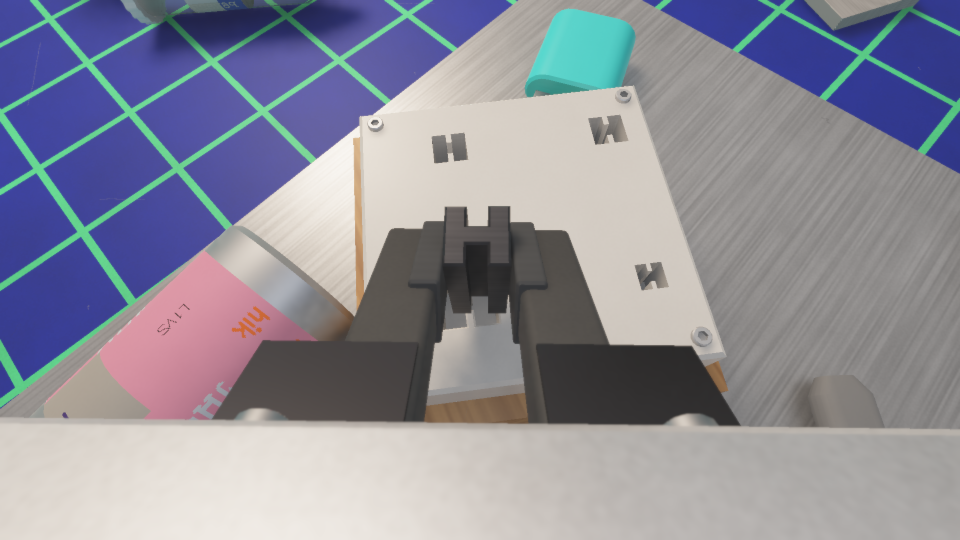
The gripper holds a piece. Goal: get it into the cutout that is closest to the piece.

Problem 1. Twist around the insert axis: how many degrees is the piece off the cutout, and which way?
8°, clockwise
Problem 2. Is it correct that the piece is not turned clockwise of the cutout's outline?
No
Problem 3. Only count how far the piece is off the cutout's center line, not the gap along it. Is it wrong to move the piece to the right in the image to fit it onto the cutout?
Yes
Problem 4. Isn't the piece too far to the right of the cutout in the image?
Yes
